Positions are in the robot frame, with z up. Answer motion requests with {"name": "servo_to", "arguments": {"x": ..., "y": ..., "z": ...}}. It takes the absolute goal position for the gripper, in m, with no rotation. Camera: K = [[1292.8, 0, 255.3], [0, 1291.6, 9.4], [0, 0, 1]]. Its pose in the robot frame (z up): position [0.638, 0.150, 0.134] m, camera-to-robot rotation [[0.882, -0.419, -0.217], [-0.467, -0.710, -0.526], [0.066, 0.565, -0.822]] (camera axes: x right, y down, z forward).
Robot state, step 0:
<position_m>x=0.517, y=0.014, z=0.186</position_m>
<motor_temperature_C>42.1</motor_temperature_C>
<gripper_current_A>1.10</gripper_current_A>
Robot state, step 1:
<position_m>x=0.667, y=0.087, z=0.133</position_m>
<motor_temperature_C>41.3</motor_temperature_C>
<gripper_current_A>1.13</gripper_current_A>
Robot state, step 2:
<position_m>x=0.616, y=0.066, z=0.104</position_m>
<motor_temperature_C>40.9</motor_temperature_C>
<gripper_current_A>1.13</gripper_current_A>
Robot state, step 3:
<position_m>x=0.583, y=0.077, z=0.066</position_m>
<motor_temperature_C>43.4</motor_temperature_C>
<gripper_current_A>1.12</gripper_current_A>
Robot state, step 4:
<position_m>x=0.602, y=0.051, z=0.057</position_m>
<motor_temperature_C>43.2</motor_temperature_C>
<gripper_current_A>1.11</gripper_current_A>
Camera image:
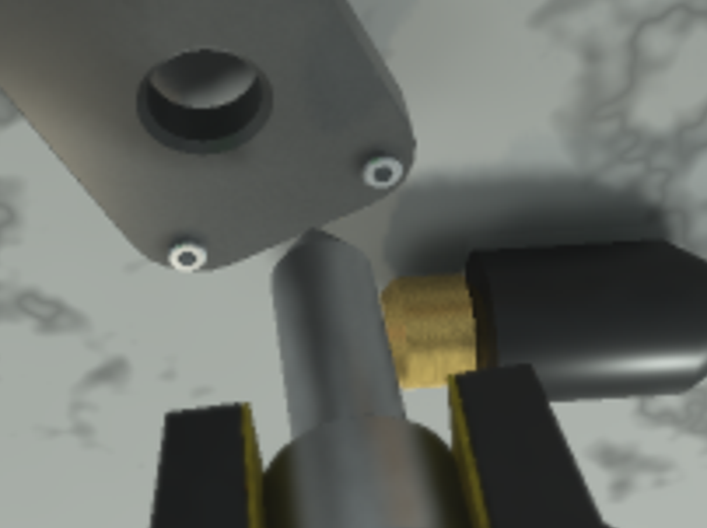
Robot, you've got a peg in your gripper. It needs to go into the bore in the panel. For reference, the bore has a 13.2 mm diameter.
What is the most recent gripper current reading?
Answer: 1.11 A

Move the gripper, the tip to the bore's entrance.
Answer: {"name": "servo_to", "arguments": {"x": 0.598, "y": 0.068, "z": 0.048}}

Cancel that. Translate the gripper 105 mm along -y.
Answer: {"name": "servo_to", "arguments": {"x": 0.602, "y": -0.054, "z": 0.057}}

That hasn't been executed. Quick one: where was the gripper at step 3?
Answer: x=0.583, y=0.077, z=0.066
